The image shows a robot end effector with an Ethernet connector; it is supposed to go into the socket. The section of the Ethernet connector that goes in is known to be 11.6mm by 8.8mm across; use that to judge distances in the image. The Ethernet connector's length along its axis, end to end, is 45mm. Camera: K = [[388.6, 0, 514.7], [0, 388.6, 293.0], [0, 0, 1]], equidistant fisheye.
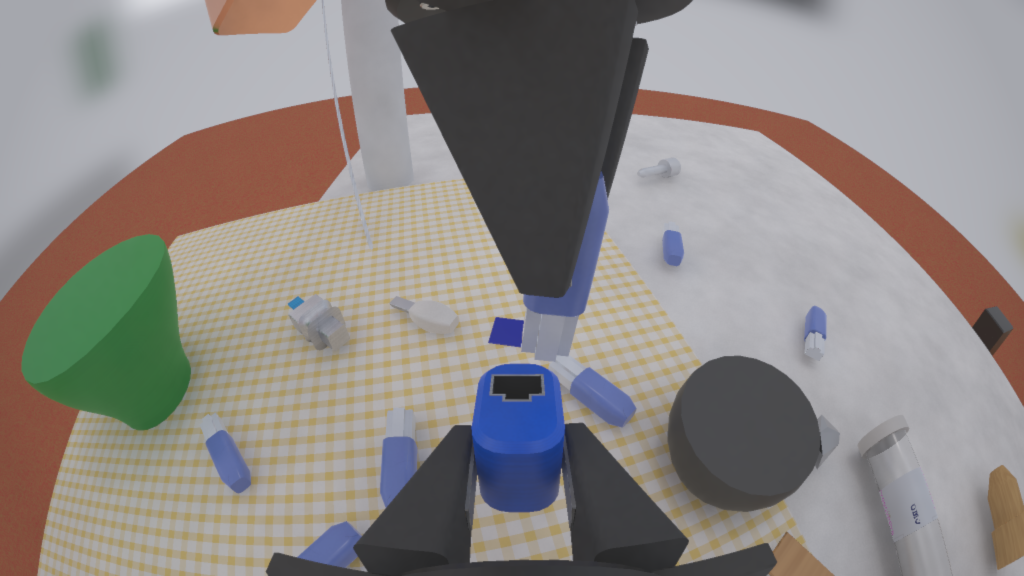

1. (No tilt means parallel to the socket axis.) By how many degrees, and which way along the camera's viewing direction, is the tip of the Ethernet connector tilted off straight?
12° away from the camera
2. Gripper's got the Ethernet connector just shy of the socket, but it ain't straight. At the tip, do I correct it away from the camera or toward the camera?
Toward
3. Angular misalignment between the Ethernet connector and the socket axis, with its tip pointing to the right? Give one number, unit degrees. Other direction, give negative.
-7
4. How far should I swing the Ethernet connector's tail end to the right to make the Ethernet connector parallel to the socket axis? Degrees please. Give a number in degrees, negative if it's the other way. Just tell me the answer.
-7
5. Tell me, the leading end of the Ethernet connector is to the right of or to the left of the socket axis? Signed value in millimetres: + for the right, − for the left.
6.9
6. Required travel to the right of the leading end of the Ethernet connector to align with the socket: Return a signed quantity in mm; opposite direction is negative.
-6.9
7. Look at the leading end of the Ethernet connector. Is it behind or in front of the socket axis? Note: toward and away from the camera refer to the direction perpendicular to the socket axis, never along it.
behind
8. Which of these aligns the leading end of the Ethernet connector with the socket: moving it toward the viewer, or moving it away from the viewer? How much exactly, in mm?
toward, 3.2 mm
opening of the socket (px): x=517, y=384
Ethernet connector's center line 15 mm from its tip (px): x=554, y=298
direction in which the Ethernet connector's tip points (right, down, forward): [-0.09, 0.79, 0.61]
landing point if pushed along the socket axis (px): x=544, y=377
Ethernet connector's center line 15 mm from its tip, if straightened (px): x=545, y=290
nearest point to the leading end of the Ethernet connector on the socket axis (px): x=516, y=352
